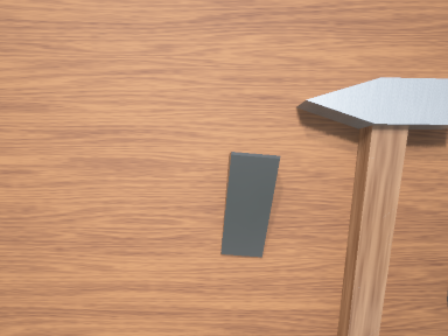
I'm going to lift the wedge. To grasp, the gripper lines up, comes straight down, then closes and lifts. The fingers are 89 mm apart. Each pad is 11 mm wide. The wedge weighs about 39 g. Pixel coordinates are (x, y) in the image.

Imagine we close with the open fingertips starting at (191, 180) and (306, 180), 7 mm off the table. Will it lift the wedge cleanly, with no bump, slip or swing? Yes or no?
Yes
